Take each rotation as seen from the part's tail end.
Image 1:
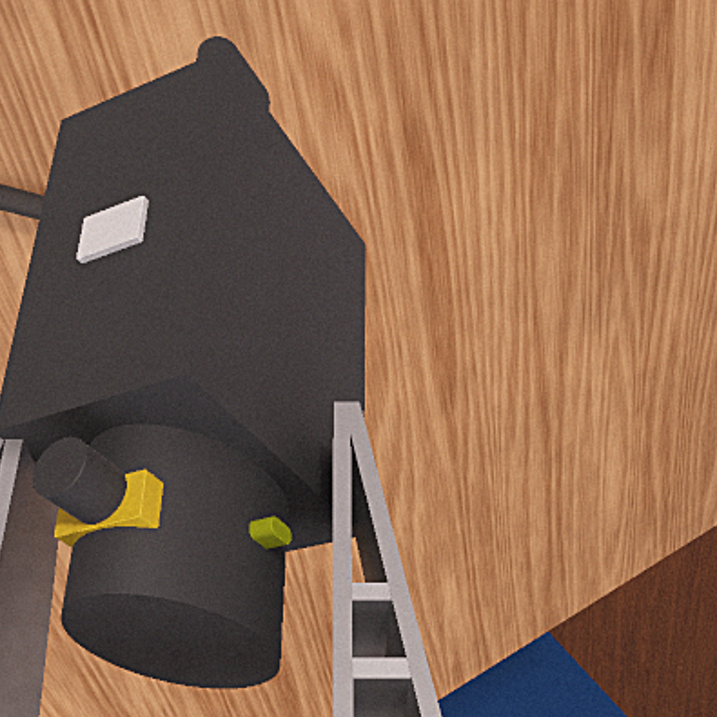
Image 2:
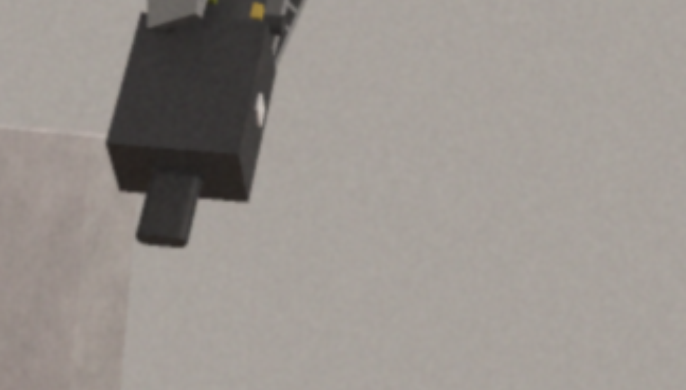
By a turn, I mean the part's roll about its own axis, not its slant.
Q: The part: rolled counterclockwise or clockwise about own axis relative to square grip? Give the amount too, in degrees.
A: 27 degrees counterclockwise
